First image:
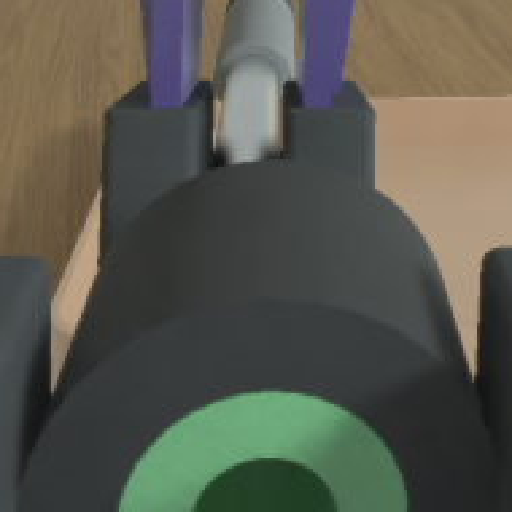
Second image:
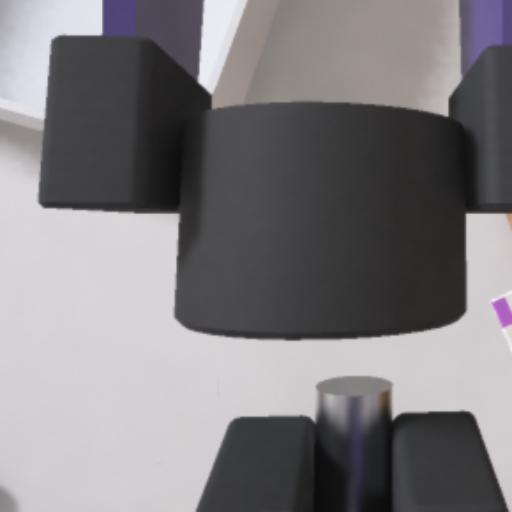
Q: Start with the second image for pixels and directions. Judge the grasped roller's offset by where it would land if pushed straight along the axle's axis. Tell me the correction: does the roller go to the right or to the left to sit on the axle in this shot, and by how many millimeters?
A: To the right, 3 millimeters
